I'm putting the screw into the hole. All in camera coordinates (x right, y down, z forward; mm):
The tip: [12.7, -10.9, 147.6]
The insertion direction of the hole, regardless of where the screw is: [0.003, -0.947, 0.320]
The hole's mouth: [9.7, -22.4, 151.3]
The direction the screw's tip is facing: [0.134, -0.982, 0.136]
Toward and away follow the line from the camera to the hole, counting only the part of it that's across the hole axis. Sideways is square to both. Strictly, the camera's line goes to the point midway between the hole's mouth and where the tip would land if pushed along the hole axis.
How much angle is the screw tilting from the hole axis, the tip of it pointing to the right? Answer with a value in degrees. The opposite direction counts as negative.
8
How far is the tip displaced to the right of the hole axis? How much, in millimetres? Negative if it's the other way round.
3.1
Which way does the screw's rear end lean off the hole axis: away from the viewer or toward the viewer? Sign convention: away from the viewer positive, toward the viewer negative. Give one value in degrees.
10
